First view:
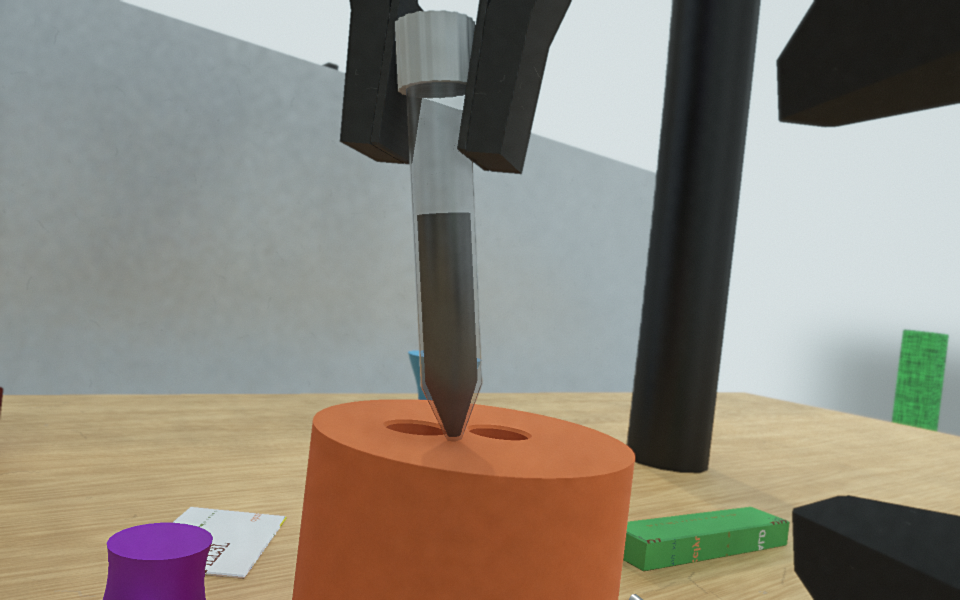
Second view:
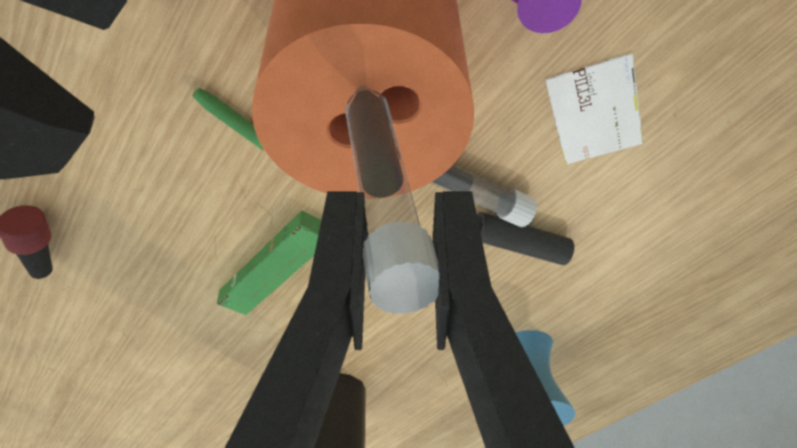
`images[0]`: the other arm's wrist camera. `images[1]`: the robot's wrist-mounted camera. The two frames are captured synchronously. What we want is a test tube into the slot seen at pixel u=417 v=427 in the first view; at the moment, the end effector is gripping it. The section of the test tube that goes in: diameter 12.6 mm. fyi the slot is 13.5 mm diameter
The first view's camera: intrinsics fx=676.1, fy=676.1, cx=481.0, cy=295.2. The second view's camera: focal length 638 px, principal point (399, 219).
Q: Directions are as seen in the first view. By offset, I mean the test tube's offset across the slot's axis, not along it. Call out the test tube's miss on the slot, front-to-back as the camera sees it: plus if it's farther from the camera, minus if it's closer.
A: -9.7 mm
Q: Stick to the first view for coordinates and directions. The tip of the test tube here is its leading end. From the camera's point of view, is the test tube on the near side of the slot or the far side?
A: The near side.
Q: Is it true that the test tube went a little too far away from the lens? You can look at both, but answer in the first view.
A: No
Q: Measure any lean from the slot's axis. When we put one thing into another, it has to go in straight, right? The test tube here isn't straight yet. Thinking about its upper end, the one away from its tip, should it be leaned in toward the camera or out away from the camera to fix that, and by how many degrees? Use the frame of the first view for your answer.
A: Out away from the camera, 3 degrees.
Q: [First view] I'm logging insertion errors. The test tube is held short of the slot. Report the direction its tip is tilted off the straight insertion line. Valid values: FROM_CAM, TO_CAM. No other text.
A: FROM_CAM
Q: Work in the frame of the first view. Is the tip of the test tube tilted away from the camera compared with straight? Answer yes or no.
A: yes
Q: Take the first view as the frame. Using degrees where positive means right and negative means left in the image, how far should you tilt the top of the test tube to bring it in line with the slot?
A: 9°
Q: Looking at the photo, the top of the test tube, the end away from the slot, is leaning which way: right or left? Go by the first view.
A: left
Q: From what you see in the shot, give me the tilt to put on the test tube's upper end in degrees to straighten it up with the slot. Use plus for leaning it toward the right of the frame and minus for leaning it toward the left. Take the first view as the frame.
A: 9°
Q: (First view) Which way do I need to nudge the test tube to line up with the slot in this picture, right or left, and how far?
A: Left, 8.1 mm
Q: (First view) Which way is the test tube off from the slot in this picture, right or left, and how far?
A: Right, 8.1 mm
